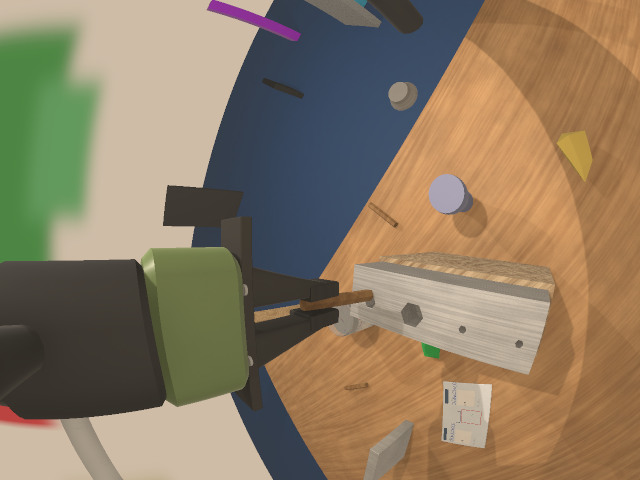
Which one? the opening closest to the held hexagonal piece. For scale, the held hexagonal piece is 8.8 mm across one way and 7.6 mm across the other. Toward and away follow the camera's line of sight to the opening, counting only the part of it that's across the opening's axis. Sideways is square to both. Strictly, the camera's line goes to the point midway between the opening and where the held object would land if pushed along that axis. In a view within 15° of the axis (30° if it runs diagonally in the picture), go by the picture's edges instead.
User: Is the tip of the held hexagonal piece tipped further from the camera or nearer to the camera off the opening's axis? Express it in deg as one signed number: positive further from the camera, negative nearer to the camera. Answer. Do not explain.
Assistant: -5
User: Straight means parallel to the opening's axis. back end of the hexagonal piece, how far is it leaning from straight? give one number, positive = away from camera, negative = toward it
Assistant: +5°
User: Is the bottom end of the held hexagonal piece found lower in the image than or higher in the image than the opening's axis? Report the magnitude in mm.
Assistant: 4.8 mm higher
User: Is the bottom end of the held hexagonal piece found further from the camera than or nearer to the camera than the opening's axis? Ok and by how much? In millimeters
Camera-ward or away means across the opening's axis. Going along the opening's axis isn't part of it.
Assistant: 2.0 mm nearer
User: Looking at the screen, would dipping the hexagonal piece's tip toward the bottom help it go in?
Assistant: No
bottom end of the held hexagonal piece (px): (369, 294)
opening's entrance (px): (369, 301)
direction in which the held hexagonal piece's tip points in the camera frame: [0.83, 0.03, 0.56]
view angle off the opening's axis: 41°
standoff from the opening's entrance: 0.6 mm
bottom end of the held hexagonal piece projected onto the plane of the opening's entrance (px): (369, 294)
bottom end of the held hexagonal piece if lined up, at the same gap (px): (369, 301)
